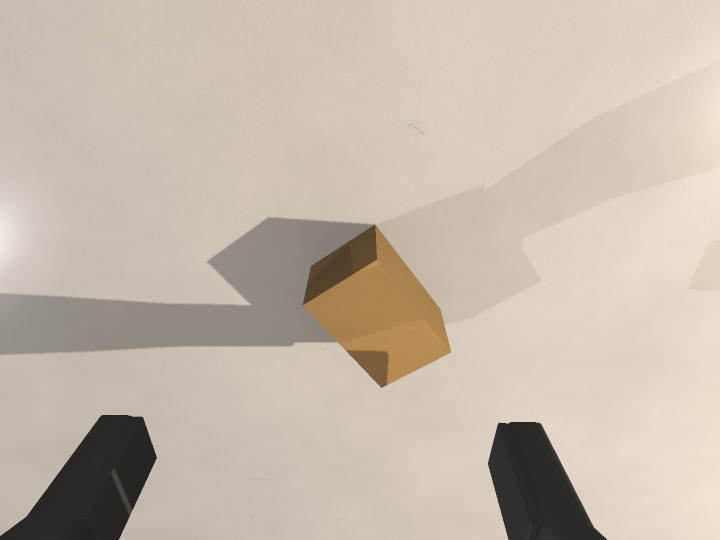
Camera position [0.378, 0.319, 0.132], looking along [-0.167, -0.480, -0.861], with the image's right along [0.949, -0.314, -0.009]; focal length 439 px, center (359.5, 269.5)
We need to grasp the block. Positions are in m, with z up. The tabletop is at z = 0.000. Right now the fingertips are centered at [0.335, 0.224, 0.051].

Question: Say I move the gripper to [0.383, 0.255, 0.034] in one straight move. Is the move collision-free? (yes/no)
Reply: yes

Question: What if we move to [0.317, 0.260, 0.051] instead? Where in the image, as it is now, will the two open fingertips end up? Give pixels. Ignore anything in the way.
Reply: [10, 358] and [397, 364]
